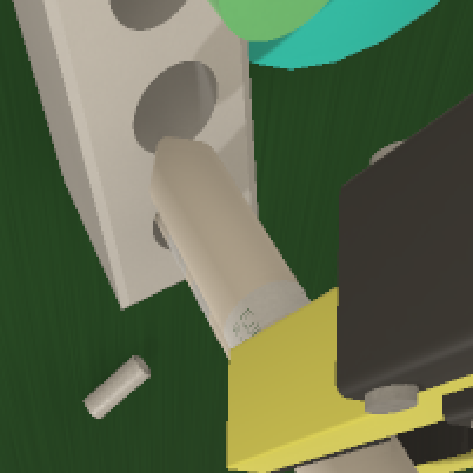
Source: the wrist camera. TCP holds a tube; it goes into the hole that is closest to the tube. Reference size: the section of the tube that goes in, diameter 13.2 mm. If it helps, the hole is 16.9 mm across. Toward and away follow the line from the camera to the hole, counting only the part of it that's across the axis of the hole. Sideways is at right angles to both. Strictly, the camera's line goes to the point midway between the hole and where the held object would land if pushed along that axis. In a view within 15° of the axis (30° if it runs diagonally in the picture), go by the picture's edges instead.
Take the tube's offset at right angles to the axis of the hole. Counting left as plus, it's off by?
5 mm
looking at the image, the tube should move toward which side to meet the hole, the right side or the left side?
the right side
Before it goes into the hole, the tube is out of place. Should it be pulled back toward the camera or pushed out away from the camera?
Pulled back
